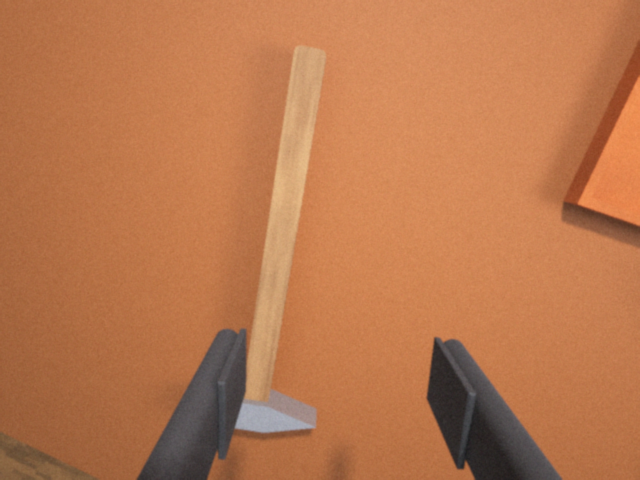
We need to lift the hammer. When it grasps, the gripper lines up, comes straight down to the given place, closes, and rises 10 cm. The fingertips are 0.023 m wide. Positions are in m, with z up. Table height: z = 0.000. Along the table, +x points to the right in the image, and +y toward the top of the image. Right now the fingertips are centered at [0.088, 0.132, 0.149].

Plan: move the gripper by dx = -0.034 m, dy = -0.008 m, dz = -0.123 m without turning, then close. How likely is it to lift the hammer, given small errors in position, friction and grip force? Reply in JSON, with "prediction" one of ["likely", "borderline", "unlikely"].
{"prediction": "unlikely"}
